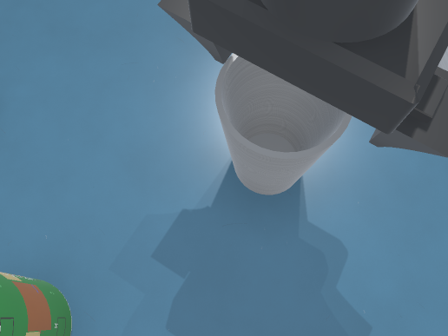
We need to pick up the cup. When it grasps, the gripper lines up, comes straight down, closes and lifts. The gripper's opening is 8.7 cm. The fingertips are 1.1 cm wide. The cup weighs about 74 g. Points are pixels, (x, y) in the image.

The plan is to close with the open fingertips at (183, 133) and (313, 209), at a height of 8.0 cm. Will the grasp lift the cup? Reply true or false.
false
